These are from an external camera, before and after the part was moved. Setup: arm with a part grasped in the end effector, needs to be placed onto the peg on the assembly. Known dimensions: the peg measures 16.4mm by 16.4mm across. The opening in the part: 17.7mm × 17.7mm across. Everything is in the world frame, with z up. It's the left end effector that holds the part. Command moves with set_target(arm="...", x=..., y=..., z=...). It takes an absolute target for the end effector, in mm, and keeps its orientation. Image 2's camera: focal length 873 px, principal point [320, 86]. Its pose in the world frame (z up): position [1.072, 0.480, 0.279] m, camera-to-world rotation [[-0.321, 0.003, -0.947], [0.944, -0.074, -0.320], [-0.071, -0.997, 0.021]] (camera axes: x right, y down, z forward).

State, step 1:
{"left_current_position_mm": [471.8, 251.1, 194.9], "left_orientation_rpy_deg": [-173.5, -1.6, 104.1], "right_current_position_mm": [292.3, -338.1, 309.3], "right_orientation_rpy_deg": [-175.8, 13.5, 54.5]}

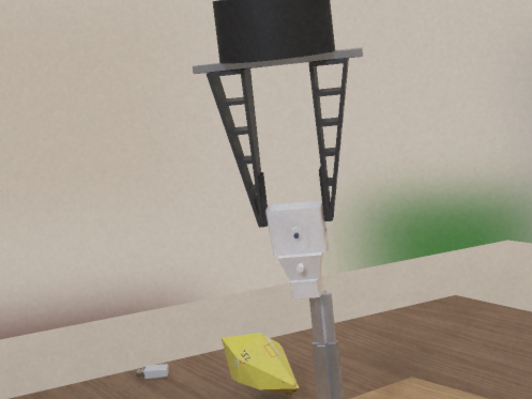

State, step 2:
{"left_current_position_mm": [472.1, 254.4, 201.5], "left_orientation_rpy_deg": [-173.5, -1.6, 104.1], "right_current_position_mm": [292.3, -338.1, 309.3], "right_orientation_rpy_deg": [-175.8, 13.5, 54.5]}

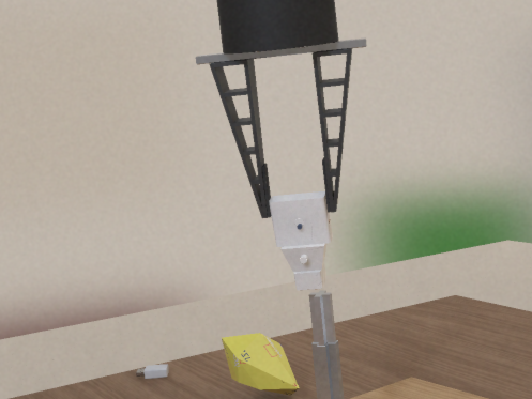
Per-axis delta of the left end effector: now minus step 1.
[0.3, 3.3, 6.6]

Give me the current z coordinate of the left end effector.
201.5 mm
